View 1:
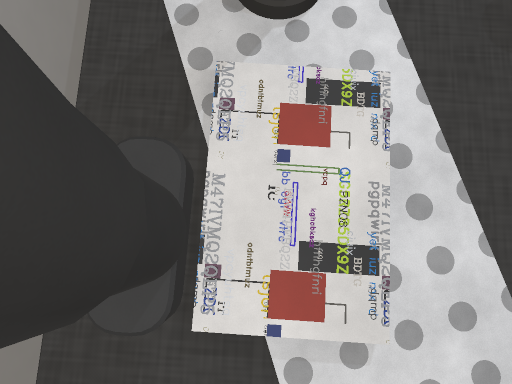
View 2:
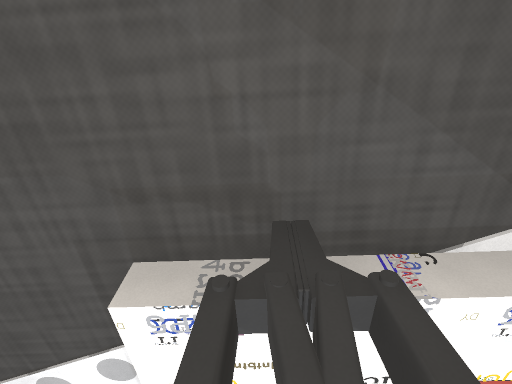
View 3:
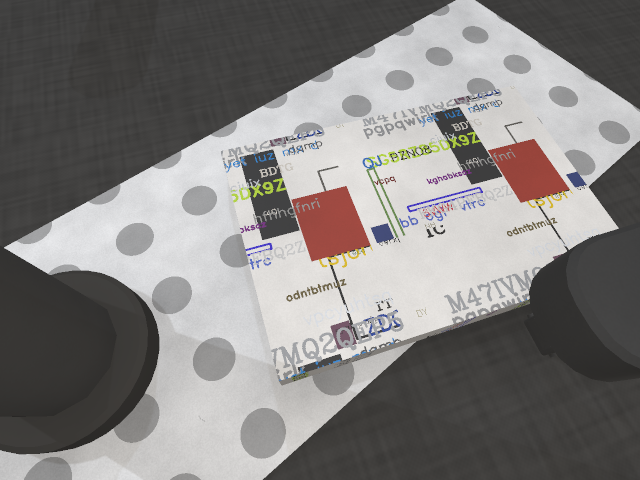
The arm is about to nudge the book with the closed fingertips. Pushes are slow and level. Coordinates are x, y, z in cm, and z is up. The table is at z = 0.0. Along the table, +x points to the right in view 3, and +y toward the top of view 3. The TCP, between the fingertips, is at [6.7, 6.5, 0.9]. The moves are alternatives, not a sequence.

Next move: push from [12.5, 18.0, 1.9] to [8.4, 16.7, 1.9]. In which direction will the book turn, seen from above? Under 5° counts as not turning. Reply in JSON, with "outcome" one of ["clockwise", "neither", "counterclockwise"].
{"outcome": "neither"}

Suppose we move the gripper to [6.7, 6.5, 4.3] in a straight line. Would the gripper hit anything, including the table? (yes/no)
no

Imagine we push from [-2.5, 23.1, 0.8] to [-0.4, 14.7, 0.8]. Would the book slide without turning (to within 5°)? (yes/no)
yes

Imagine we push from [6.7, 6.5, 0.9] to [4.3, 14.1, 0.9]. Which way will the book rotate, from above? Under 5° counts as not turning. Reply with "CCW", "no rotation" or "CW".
CCW

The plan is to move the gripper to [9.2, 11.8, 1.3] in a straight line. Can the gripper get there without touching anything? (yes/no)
no

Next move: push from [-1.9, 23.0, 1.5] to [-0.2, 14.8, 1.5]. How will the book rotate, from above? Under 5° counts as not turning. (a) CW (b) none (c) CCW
b

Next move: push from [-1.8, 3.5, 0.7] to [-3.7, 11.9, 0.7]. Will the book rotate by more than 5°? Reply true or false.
true

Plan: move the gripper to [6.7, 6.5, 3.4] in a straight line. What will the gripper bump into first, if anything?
Nothing

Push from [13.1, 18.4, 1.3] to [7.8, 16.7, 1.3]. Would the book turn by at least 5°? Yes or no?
No

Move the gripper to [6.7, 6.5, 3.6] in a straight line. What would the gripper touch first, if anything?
Nothing

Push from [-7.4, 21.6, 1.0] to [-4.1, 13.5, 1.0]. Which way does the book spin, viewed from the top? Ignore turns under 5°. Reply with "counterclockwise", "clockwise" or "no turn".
counterclockwise

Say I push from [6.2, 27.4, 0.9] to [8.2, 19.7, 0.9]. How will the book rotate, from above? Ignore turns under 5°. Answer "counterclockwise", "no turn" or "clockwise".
clockwise

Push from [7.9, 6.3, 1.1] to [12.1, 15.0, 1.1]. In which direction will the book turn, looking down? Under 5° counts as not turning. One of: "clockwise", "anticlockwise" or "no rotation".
anticlockwise
